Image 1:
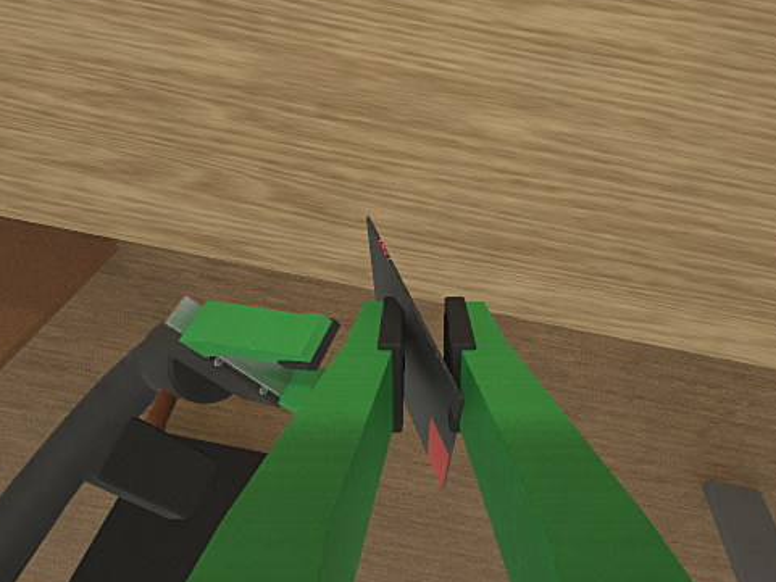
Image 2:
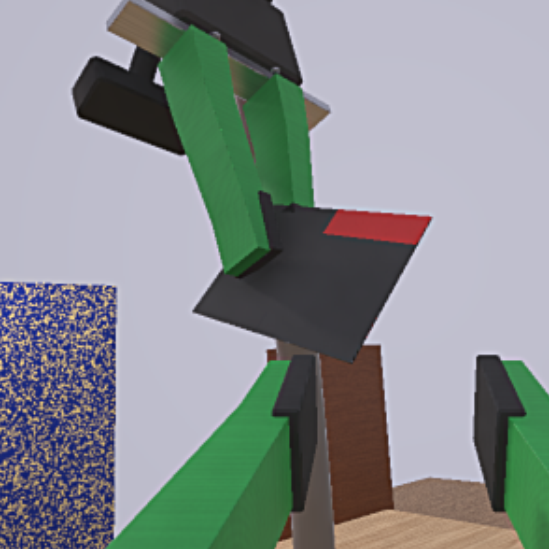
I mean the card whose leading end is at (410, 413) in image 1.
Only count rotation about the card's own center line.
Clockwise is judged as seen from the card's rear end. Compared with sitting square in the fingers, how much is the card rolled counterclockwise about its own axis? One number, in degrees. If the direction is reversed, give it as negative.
+24.7
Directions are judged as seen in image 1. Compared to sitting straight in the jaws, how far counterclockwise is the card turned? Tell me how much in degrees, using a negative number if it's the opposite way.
+24.7
